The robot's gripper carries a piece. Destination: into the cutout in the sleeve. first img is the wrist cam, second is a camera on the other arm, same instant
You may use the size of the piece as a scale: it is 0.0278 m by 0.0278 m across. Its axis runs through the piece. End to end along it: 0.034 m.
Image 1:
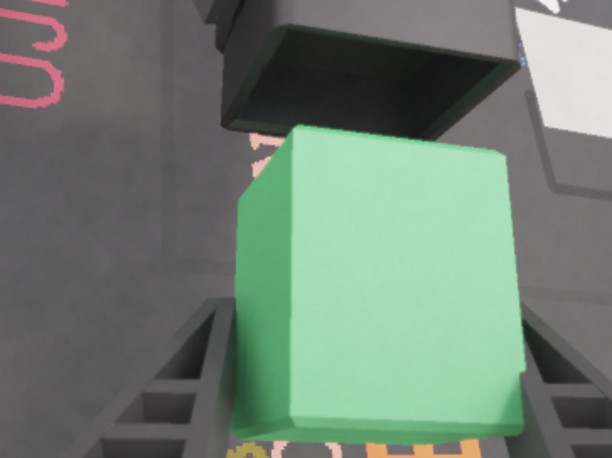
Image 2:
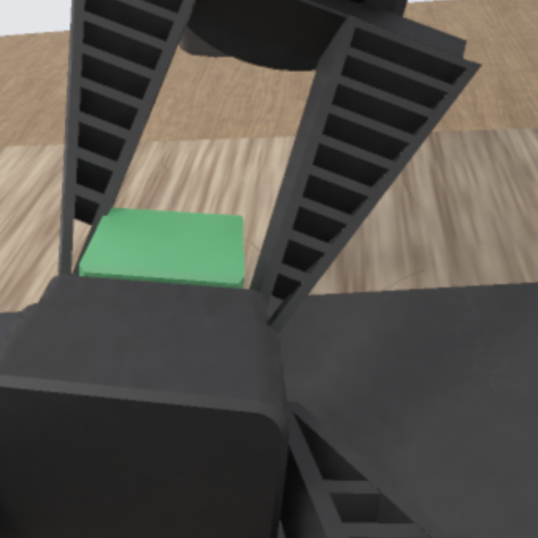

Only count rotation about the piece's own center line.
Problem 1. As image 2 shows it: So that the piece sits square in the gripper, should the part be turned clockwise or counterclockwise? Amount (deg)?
Clockwise, 19 deg
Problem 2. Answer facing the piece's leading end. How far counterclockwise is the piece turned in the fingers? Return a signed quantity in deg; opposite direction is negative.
19
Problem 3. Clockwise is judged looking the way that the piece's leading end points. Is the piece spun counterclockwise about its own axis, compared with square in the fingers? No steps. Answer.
No
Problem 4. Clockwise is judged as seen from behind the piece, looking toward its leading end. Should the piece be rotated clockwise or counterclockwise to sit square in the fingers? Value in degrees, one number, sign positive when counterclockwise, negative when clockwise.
19
